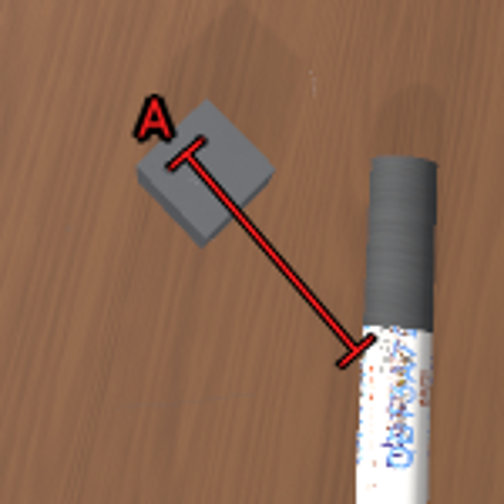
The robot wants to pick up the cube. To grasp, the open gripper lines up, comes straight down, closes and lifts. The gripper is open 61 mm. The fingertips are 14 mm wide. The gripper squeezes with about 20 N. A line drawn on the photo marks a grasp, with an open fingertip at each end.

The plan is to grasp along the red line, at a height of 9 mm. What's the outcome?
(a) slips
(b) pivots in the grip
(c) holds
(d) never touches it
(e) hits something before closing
e
